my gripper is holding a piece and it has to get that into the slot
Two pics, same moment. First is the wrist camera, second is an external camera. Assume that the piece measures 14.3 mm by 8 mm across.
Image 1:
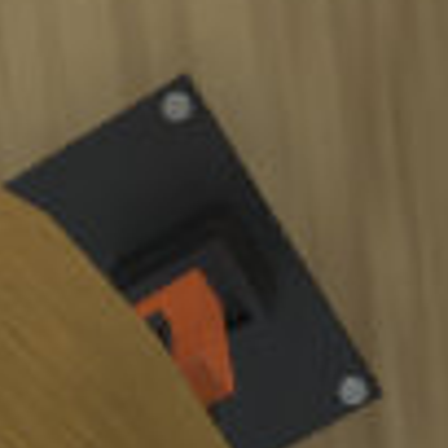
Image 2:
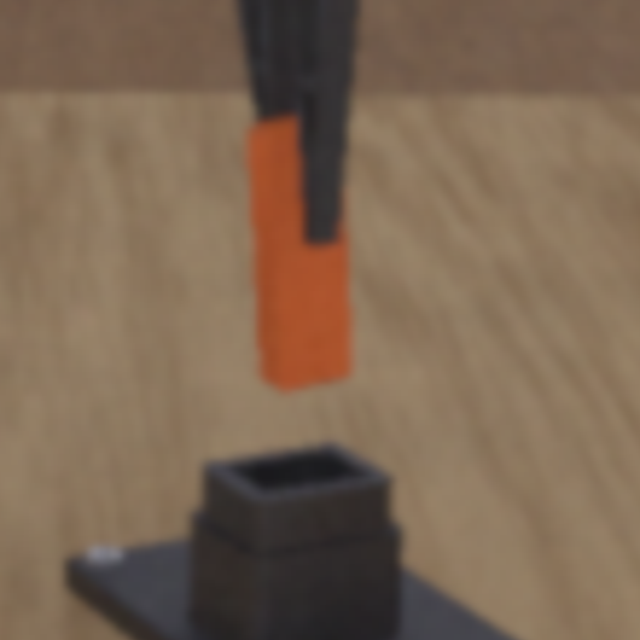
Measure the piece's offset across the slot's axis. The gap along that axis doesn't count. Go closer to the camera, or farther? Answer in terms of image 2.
Farther.
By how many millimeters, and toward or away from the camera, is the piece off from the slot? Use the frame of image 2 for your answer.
8.1 mm toward the camera.
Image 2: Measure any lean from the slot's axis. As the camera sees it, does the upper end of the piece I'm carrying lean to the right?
No
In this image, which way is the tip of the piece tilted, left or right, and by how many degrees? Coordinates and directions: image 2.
Right, 4 degrees
